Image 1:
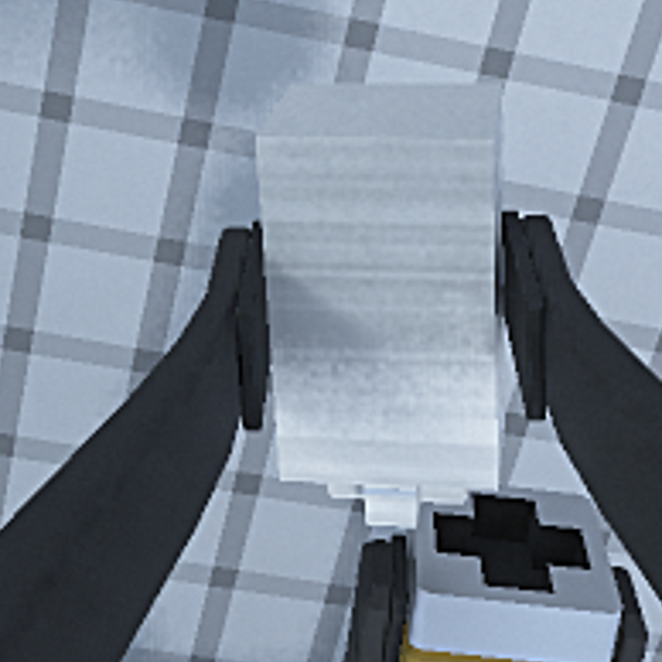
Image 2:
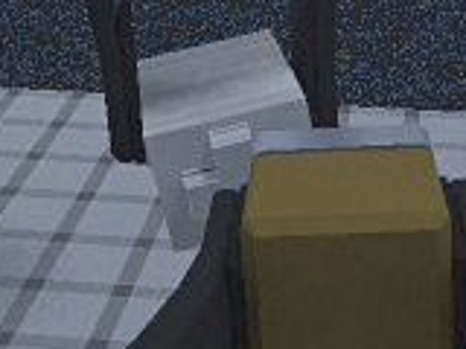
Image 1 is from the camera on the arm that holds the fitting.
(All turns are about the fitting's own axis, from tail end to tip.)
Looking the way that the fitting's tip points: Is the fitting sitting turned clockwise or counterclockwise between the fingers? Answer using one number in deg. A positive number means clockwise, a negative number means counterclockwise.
8
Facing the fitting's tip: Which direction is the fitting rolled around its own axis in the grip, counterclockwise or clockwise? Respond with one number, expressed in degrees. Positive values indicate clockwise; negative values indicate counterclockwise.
-8
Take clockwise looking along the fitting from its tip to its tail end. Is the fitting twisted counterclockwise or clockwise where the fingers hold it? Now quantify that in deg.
8° counterclockwise
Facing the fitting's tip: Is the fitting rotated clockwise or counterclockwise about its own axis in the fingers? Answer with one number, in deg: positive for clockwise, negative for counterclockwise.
-8
